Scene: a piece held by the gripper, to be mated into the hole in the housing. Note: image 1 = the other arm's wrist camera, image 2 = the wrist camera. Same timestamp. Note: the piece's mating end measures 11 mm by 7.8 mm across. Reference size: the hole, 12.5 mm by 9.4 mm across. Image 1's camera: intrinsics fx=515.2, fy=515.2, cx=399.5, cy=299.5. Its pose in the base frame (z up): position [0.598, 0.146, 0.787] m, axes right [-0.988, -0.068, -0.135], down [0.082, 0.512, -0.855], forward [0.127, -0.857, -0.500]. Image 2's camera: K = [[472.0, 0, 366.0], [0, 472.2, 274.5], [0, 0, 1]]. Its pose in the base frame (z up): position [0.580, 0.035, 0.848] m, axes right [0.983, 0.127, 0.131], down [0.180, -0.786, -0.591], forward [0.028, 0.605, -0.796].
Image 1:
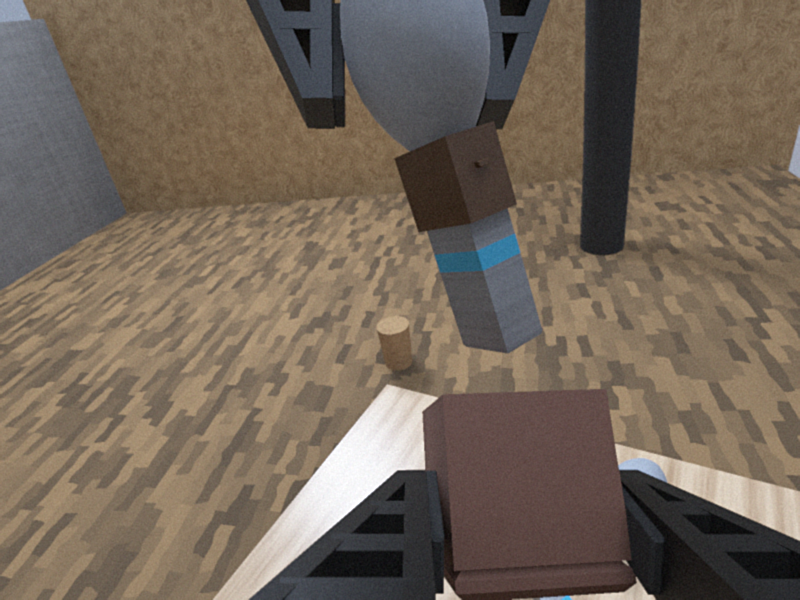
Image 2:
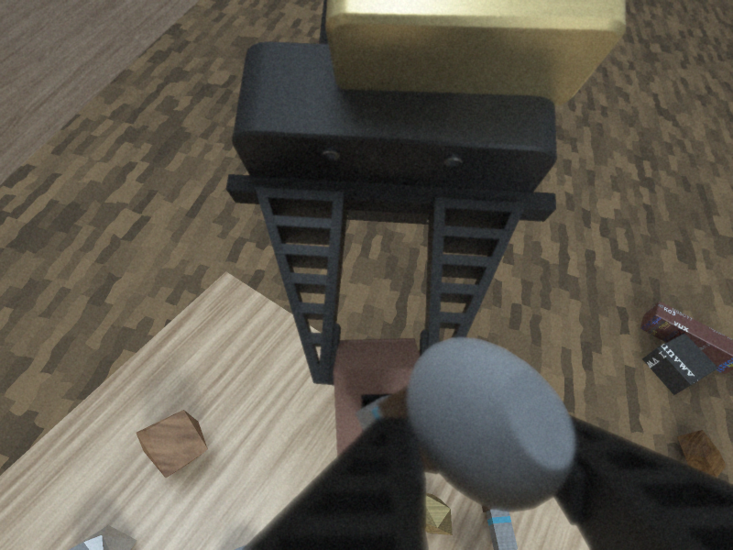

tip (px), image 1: (502, 340)
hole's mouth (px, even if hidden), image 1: (501, 401)
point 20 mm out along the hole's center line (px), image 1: (490, 285)
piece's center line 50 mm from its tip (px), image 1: (406, 25)
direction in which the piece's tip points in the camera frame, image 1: [0.32, 0.92, 0.21]
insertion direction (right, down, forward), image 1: [0.04, 0.96, -0.29]
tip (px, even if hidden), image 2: (378, 425)
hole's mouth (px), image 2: (379, 416)
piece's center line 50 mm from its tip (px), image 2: (488, 421)
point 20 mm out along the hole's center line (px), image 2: (381, 459)
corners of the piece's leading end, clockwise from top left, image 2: (355, 413), (381, 398), (401, 438), (375, 454)
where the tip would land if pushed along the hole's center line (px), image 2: (377, 407)
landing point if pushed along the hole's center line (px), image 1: (508, 399)
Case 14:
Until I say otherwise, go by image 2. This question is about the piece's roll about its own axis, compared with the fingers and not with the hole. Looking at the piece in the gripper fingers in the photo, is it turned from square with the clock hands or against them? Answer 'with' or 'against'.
against
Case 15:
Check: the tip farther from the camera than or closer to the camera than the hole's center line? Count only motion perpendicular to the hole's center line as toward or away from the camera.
closer
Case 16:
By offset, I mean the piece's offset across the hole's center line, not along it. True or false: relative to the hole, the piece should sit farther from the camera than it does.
True
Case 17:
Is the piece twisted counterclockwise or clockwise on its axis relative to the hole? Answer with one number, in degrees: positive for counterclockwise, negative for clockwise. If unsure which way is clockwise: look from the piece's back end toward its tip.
+23
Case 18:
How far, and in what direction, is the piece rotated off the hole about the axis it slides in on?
23 degrees counterclockwise
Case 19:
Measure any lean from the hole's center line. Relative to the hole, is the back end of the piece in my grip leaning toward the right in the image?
Yes
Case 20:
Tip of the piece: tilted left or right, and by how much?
Left by 19°
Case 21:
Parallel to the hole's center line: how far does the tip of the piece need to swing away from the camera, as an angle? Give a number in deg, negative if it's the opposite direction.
-28
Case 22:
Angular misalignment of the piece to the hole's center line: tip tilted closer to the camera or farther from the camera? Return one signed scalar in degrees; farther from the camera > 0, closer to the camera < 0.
+28
